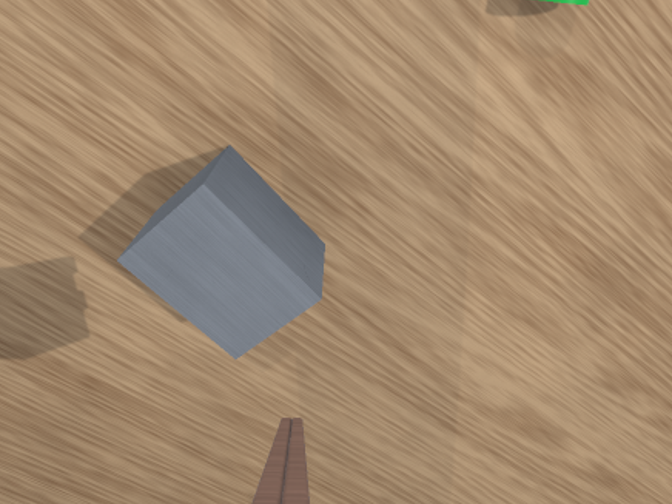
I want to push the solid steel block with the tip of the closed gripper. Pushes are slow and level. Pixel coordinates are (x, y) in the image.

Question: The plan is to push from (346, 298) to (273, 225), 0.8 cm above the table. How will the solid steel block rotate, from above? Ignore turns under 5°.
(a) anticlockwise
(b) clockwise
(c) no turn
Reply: a
